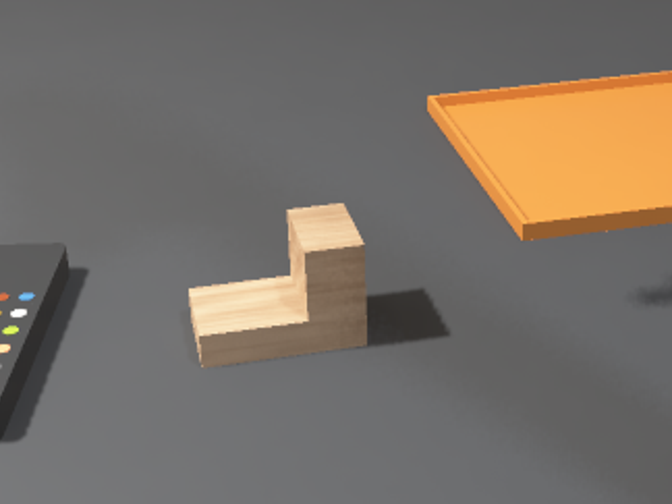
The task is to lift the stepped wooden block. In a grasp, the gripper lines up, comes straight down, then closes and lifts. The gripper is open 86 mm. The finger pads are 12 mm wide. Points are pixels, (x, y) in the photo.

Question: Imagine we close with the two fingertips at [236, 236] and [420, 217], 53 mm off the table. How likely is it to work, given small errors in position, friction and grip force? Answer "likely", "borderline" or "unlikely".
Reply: borderline
